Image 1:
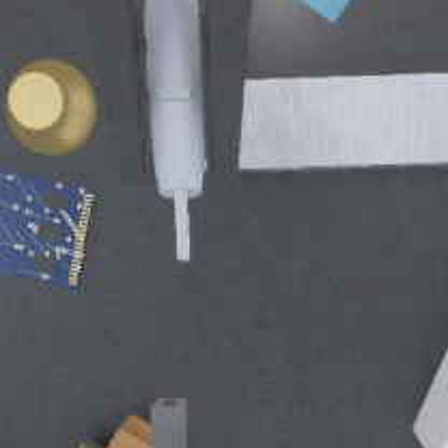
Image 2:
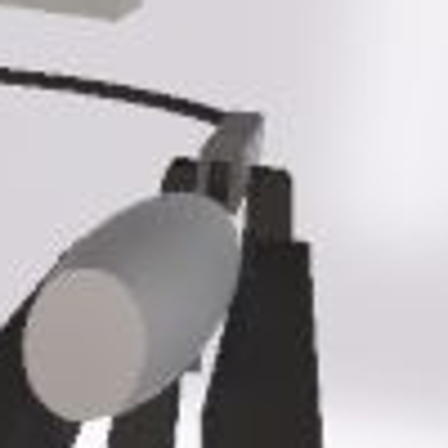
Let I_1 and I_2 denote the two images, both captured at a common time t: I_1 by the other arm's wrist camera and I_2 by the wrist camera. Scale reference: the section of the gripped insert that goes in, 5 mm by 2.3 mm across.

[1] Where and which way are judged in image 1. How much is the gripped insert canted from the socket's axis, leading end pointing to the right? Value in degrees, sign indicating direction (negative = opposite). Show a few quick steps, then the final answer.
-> Leading end at (183, 259)
30 mm back along its center line: (176, 108)
If it were straight, that would be at (182, 103)
The difference has a component of 5.1 px to the left
At about 5.15 px/mm, that's 5.1 / 5.15 = 1.0 mm
Its back end leans asin(1.0 / 30) = 2° that way, so its leading end points to the right
Answer: +2
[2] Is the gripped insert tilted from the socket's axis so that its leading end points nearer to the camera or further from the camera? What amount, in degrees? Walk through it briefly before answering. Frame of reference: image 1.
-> If it were straight, the gripped insert would be seen about 91° from end-on
It's seen about 96° from end-on
Its back end leans 96 - 91 = 5° further from the camera, so its leading end points nearer to the camera
Answer: Nearer, 5 degrees
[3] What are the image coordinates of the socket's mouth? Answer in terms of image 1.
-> (169, 402)
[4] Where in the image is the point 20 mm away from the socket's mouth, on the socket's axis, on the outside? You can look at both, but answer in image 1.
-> (167, 303)
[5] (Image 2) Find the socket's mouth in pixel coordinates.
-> (218, 182)
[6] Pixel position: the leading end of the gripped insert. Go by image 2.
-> (219, 233)
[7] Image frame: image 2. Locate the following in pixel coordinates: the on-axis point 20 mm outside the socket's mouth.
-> (199, 213)
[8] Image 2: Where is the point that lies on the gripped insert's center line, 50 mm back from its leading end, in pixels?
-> (116, 318)
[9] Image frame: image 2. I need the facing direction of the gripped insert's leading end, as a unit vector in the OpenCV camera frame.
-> [0.01, 0.09, 1.00]
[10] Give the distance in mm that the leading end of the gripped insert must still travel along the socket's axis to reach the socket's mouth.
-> 28.6 mm
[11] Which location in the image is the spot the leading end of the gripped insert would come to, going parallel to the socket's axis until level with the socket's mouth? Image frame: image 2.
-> (243, 185)
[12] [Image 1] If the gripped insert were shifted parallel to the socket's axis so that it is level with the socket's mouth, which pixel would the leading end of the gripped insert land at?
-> (185, 402)
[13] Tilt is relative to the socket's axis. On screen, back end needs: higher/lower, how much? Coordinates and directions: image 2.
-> Lower, 6°
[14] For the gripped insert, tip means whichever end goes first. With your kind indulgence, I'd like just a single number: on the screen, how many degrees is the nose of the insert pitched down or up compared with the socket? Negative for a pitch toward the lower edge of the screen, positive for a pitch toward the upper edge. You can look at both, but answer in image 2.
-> -6°
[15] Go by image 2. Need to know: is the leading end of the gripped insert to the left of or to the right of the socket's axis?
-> Right
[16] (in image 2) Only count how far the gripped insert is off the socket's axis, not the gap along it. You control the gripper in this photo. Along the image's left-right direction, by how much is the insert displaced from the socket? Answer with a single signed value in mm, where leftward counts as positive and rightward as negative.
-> -3.3 mm
